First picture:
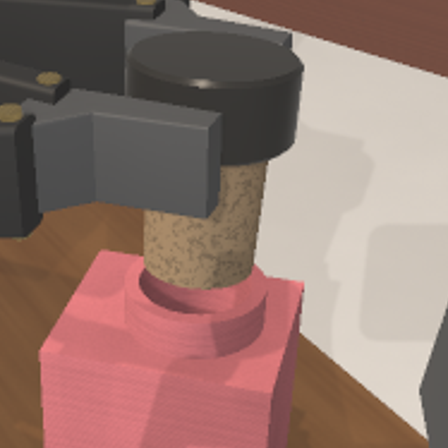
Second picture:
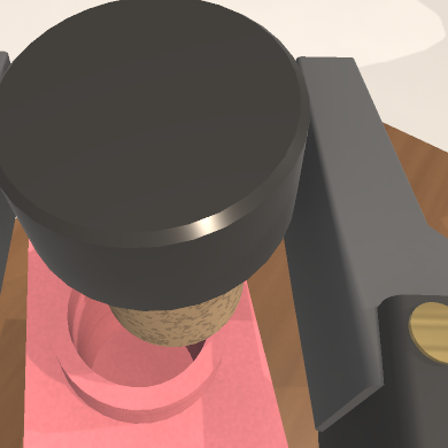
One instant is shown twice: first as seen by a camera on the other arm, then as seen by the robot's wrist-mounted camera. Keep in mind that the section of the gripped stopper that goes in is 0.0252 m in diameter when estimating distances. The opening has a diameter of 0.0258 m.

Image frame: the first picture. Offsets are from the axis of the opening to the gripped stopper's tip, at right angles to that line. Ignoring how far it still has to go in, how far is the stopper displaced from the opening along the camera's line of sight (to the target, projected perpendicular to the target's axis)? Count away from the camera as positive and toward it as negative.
-6.4 mm
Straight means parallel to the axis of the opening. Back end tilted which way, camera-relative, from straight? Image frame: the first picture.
Away from the camera.
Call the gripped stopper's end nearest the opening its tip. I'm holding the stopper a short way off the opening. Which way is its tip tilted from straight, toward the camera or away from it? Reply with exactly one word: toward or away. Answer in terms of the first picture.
toward
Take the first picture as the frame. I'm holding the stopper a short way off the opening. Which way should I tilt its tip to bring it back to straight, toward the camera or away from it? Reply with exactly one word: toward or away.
away
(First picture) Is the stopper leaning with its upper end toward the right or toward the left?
Its upper end is leaning toward the right.
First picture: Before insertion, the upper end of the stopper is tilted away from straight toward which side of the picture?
Right
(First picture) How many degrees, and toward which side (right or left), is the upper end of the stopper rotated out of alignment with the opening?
2° to the right
